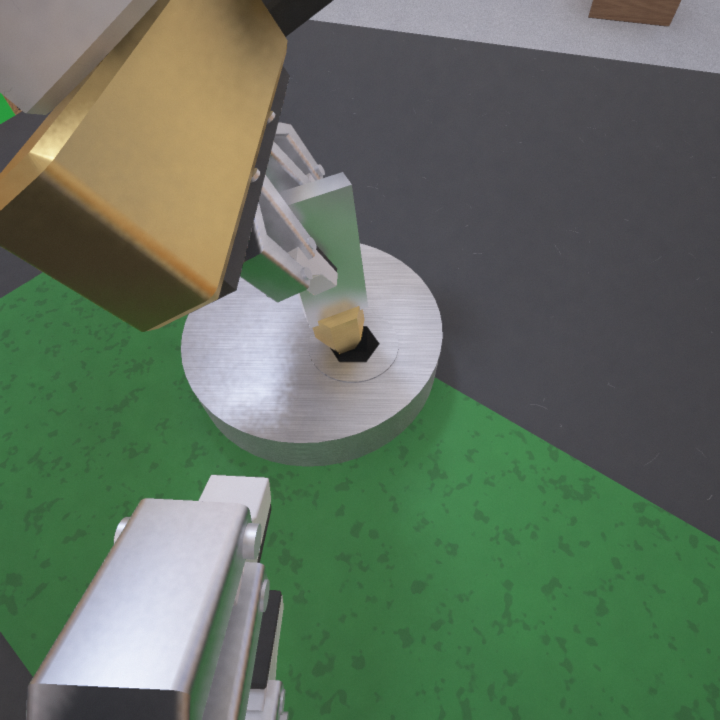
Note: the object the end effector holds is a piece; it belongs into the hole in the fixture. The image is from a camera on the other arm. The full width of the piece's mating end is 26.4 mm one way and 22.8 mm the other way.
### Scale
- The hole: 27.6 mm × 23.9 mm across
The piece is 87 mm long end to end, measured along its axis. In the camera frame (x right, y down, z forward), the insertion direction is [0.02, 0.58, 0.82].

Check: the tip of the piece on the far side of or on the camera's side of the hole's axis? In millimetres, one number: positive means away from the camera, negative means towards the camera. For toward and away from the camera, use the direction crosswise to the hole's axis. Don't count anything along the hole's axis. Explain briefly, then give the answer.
Tip at [343, 341], hole at [353, 343]
Gap along the axis ≈ 1.3 mm
Pushed straight in, it lands at [343, 343]
Its miss has a component of 1.0 px away from the camera
Scale that way ≈ 1.53 px/mm
Offset = 1.0 / 1.53 = 0.7 mm
=> 0.7

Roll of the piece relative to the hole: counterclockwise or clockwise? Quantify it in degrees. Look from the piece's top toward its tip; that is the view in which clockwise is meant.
23° counterclockwise

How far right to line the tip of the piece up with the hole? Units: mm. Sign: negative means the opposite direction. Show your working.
Tip at [343, 341], hole at [353, 343]
Gap along the axis ≈ 1.3 mm
Pushed straight in, it lands at [343, 343]
Its miss has a component of 10.1 px left
Scale that way ≈ 1.92 px/mm
Offset = 10.1 / 1.92 = 5.3 mm
=> 5.3

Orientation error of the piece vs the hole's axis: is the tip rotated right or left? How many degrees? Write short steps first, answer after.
Tip at [343, 341]
50 mm back along its center line: [326, 268]
If it were straight, that would be at [337, 269]
The difference has a component of 10.5 px left
At about 2.35 px/mm, that's 10.5 / 2.35 = 4.5 mm
Its top leans asin(4.5 / 50) = 5° that way, so its tip points right
=> 5° right

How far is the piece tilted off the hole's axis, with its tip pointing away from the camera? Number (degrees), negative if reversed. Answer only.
-2
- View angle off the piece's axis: 40°
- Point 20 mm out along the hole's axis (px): [352, 318]
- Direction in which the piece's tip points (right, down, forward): [0.11, 0.59, 0.80]
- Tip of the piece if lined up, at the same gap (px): [353, 341]
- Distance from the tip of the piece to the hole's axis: 5.3 mm
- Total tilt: 5°
